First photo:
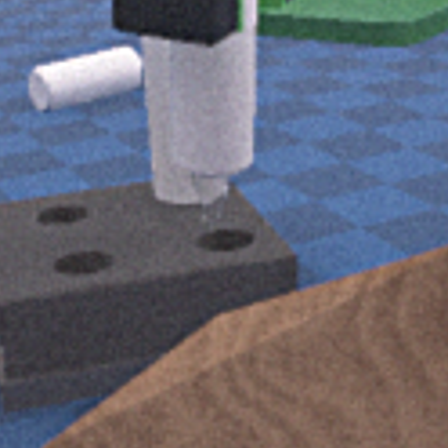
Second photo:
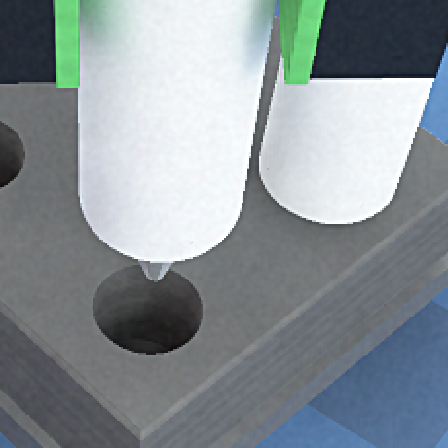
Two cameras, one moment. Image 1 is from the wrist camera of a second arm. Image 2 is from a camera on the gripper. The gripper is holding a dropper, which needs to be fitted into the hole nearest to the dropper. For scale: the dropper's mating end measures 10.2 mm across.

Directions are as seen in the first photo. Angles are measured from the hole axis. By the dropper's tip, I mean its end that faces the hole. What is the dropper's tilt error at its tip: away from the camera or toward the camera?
The tip is off by 6° away from the camera.
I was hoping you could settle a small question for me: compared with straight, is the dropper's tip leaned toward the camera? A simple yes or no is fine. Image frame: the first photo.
No
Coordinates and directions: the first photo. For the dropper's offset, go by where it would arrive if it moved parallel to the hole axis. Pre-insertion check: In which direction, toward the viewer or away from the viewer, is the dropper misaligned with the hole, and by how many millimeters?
Away from the viewer, 2.3 mm
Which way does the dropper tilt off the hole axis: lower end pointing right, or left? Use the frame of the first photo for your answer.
left
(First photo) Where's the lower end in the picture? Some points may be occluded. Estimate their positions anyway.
[211, 227]
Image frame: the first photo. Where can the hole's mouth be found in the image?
[225, 240]
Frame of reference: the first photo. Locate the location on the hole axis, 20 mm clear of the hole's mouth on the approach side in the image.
[218, 148]
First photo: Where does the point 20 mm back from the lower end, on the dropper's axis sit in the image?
[212, 139]
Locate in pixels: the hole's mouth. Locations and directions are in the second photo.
[148, 308]
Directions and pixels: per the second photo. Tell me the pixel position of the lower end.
[154, 273]
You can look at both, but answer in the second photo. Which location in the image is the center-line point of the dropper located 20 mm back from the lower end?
[162, 170]
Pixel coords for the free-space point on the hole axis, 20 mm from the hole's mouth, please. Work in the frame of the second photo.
[164, 192]
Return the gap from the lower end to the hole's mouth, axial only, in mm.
2.0 mm
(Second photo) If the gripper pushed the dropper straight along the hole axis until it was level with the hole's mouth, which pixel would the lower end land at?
[153, 284]
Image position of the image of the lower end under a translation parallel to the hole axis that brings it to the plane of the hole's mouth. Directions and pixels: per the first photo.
[212, 236]
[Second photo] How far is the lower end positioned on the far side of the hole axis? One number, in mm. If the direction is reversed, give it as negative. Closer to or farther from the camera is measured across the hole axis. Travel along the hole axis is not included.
3.5
